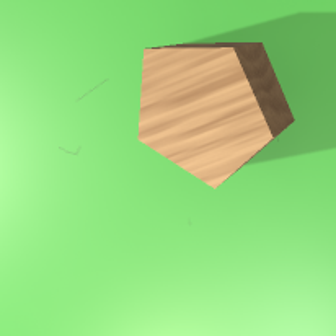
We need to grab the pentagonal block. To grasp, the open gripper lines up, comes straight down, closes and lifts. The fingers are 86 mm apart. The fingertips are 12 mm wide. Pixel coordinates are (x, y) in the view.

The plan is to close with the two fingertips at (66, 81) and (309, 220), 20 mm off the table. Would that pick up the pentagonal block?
Yes
